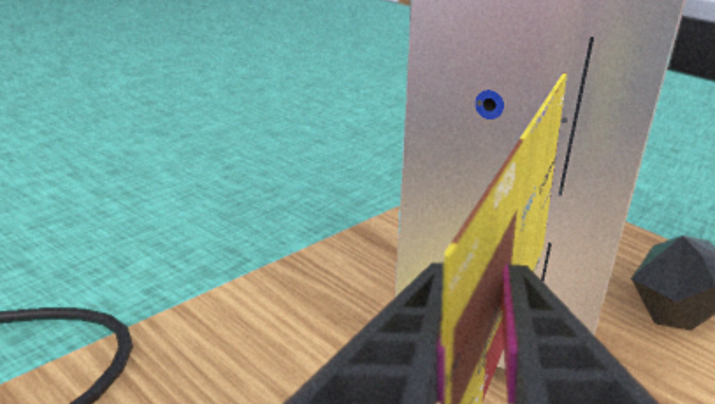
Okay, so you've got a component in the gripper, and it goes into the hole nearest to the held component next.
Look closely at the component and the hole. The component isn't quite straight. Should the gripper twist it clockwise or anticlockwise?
clockwise
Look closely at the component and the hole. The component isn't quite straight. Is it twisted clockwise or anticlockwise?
anticlockwise
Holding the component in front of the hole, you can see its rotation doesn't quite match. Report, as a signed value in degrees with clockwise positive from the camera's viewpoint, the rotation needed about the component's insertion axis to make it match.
+2.7 degrees
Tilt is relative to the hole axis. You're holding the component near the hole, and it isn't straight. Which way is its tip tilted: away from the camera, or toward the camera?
toward
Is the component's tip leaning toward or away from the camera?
It's leaning toward the camera.
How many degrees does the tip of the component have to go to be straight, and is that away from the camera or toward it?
2.8°, away from the camera
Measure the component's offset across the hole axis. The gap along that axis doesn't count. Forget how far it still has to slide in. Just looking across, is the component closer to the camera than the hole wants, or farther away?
farther away
